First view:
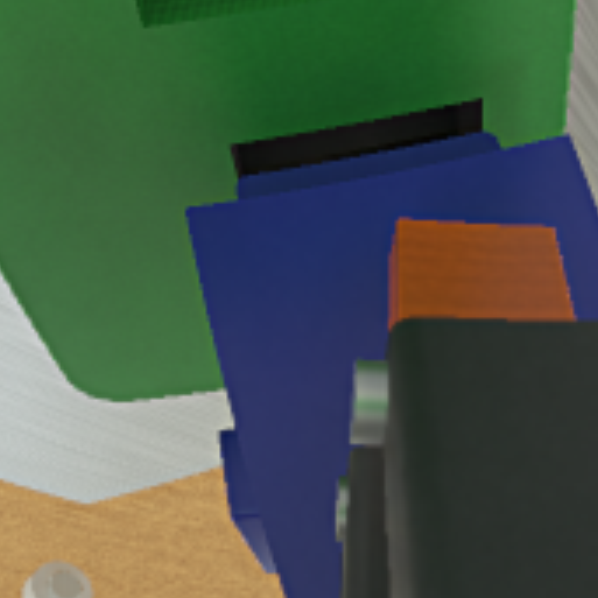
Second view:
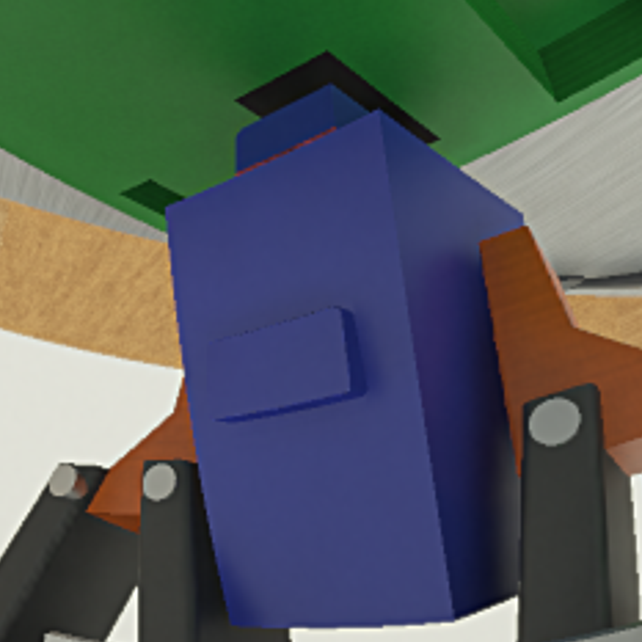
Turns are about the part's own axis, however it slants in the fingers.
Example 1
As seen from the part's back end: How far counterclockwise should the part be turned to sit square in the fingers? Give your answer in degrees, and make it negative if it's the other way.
-9
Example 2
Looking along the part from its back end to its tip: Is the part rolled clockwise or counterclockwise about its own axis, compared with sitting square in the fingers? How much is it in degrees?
Counterclockwise, 9 deg
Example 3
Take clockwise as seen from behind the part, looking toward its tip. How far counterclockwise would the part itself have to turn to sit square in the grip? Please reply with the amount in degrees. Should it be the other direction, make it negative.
-9
